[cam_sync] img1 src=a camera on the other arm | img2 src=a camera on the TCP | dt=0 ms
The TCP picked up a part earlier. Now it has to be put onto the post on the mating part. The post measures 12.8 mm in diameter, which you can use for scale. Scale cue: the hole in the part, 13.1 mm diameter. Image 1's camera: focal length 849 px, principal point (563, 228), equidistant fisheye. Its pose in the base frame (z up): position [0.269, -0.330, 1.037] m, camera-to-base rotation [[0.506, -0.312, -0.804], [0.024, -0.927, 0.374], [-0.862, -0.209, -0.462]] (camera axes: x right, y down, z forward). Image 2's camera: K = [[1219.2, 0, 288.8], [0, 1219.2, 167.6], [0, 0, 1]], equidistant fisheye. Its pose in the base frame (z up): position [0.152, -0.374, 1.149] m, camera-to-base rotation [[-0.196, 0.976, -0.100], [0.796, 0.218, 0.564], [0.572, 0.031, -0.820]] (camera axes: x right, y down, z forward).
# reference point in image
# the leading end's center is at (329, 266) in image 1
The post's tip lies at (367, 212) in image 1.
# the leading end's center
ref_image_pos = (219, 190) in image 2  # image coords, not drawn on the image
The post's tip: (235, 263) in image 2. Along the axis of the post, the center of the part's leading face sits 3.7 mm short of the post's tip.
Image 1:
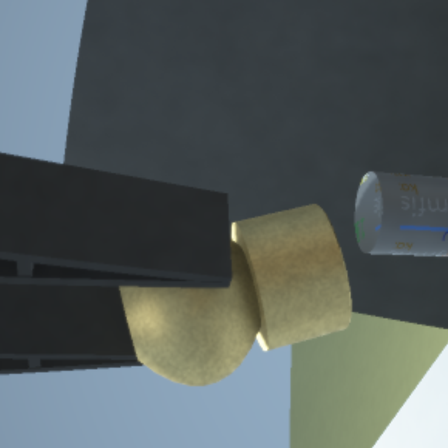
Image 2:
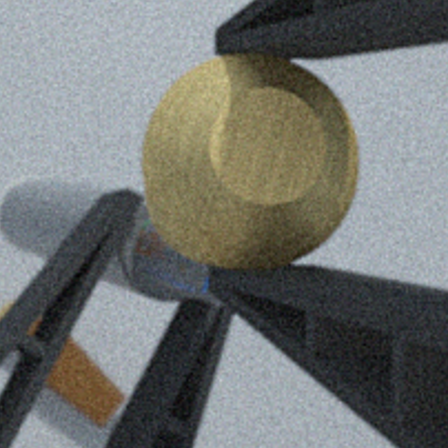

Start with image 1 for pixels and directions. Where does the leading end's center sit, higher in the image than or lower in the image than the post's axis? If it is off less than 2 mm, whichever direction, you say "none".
Lower

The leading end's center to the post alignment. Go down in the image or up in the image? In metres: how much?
Up, 0.0088 m

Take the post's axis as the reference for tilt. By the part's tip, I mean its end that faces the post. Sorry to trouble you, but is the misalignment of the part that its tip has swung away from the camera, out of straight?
No

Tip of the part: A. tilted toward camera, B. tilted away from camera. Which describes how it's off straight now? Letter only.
A

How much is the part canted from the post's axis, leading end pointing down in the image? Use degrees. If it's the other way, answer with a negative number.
-15

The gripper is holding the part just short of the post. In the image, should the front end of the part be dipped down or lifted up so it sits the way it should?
down

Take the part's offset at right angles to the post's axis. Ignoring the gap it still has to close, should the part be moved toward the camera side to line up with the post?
Yes

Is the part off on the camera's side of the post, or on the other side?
the other side
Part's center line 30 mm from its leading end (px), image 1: (150, 312)
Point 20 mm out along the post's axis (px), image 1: (242, 205)
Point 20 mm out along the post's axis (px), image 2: (294, 276)
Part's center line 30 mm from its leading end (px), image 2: (261, 151)
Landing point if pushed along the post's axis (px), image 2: (209, 189)
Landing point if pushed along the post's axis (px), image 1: (351, 267)

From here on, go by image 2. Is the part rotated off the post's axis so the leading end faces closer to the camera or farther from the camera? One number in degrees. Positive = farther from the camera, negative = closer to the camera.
+13

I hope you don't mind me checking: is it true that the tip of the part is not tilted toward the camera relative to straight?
Yes

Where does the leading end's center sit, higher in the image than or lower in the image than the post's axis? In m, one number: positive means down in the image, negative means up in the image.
-0.0097
